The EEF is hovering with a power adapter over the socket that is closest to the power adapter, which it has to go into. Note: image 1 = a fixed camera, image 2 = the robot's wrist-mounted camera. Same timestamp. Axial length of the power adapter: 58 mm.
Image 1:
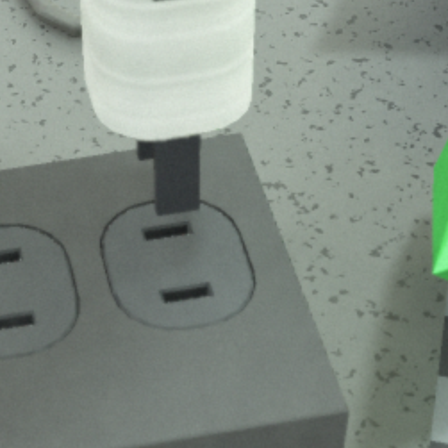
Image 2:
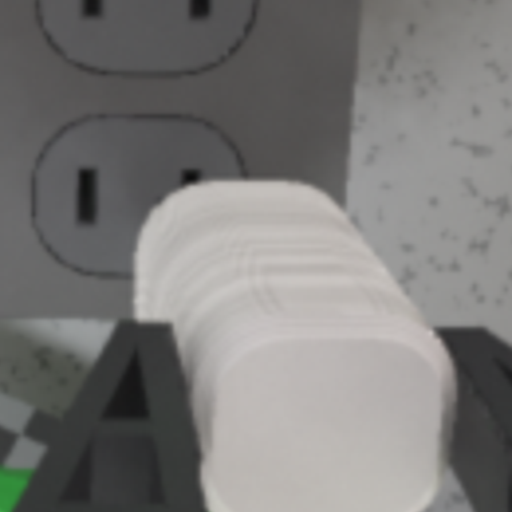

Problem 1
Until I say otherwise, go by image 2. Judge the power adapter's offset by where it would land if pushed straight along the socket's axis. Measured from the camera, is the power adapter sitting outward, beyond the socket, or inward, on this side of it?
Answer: Outward
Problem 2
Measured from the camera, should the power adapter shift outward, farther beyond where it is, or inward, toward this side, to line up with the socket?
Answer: Inward
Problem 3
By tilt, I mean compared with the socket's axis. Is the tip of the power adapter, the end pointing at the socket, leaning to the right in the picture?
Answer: No
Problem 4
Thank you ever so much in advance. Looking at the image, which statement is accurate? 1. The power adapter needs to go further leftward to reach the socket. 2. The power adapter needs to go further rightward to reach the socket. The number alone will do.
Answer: 1
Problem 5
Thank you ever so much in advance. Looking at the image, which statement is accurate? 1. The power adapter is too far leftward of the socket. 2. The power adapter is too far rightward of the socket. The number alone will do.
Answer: 2
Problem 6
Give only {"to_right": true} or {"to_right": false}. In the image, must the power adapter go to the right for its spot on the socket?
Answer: {"to_right": false}
